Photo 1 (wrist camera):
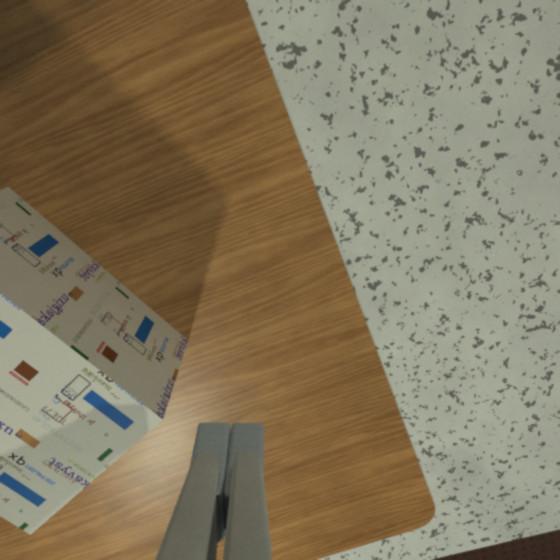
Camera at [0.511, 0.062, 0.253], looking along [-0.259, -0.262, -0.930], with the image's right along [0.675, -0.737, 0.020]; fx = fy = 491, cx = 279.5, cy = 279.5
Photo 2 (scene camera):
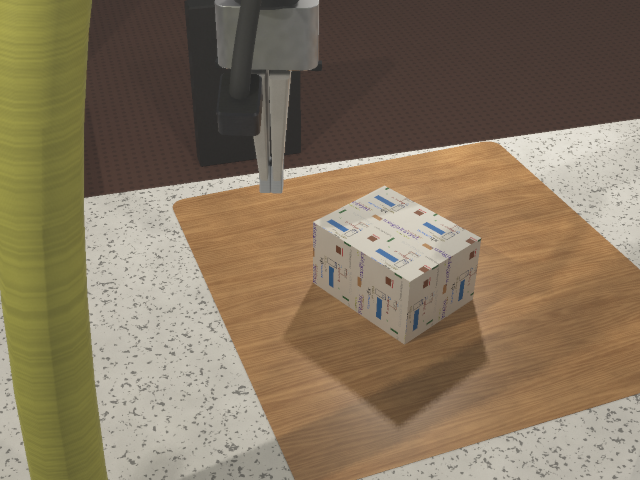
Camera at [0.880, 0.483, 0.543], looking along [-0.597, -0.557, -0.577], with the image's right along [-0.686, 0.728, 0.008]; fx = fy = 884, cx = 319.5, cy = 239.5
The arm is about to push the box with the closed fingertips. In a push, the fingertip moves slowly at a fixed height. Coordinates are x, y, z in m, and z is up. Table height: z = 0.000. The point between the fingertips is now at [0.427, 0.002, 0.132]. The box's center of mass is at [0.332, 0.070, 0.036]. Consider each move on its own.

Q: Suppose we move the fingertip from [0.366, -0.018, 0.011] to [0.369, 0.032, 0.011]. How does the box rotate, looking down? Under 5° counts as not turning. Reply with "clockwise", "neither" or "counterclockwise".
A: counterclockwise

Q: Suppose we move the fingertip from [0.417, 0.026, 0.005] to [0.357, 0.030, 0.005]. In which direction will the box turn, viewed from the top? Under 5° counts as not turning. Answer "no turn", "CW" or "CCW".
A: CW

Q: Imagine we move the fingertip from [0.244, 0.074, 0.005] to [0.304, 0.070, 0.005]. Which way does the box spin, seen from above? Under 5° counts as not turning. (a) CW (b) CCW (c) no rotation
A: c

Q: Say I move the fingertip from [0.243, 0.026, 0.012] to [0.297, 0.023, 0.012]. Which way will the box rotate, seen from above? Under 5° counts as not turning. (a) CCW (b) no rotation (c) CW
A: a

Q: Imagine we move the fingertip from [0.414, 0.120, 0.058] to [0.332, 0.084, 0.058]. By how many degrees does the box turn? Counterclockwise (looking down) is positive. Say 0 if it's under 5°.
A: 28

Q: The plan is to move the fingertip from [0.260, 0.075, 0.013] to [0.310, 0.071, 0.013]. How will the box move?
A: It slides along with almost no turn.

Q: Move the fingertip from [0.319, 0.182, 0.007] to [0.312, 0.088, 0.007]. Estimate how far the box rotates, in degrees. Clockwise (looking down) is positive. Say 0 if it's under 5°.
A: -22

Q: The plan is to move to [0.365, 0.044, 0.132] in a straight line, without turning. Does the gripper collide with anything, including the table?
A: No

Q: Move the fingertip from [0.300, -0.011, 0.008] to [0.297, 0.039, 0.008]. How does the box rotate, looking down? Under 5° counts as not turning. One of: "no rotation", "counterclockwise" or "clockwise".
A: clockwise

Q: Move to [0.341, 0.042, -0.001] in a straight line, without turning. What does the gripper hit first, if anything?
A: The box

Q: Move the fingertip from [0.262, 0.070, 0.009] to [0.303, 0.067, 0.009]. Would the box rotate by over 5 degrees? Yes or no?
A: No

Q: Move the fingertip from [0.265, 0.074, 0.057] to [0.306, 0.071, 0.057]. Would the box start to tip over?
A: No.

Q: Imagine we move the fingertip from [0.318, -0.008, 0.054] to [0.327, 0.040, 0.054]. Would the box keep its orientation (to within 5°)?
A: Yes
